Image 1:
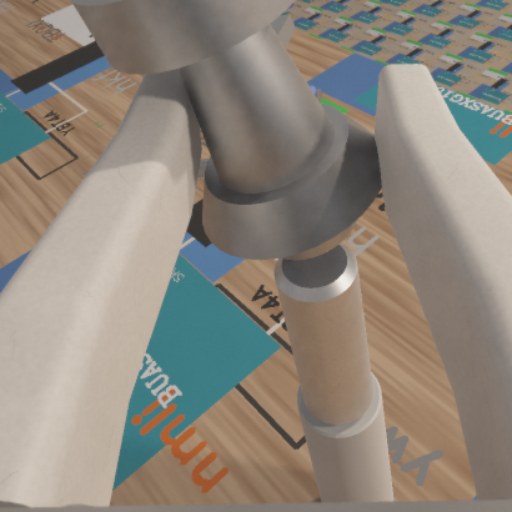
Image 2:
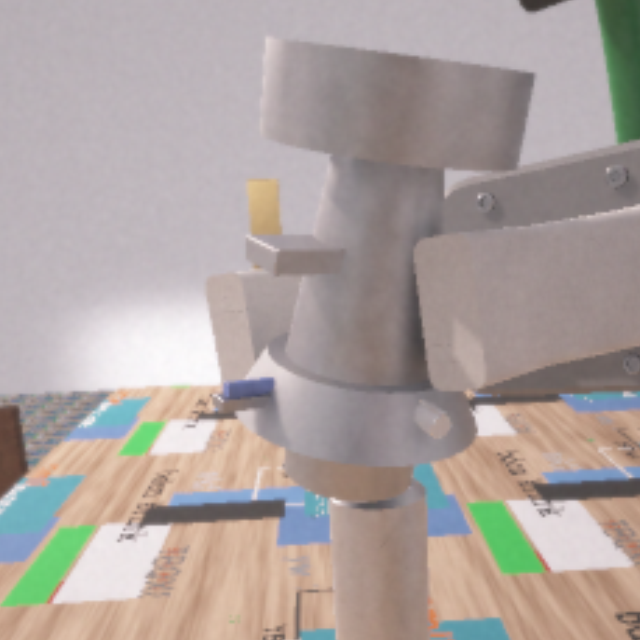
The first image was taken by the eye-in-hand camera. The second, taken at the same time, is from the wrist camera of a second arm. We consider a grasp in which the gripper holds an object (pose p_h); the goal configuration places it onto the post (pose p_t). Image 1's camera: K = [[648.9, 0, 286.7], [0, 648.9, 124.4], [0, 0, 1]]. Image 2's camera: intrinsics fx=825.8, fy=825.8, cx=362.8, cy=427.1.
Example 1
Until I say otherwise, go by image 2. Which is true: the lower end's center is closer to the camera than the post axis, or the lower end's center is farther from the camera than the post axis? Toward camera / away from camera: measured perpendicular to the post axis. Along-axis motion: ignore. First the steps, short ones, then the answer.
Image 2: lower end at (348, 471), post at (376, 481)
Image 1: lower end at (310, 221), post at (314, 262)
Let g be the gap along the axis, d the offset away from image 2's camera, and s the offset to the right in image 2
s ≈ -5.1 mm
In image 2 it looks 2.0 mm out along the axis: 0.94 g + 0.33 d + 0.01 s = 2.0
In image 1 it looks 8.9 mm out along the axis: 0.68 g - 0.62 d - 0.4 s = 8.9
Solving: g = 4.4 mm, d = -6.3 mm
Final answer: closer

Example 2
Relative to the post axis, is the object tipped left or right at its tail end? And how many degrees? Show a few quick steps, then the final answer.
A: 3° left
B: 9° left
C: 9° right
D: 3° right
Lower end at (348, 471)
50 mm back along its center line: (385, 181)
If it were straight, that would be at (334, 176)
The difference has a component of 50.4 px right
At about 6.36 px/mm, that's 50.4 / 6.36 = 7.9 mm
Its tail end leans asin(7.9 / 50) = 9° that way, so its lower end points left
Final answer: C

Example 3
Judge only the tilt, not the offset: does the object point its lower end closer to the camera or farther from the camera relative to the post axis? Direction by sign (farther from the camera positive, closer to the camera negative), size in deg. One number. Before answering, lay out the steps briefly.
If it were straight, the object would be seen about 72° from end-on
It's seen about 63° from end-on
Its tail end leans 72 - 63 = 9° closer to the camera, so its lower end points farther from the camera
Final answer: 9

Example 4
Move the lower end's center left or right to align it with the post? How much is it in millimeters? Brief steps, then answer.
Lower end at (348, 471), post at (376, 481)
Gap along the axis ≈ 4.4 mm
Pushed straight on, it lands at (349, 494)
Its miss has a component of 27.9 px left
Scale that way ≈ 5.48 px/mm
Offset = 27.9 / 5.48 = 5.1 mm
Final answer: right, 5.1 mm
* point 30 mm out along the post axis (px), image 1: (294, 154)
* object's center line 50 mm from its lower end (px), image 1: (217, 32)
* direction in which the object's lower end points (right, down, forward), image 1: [0.36, 0.77, 0.53]
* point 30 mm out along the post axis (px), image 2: (370, 320)
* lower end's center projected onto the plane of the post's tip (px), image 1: (313, 235)
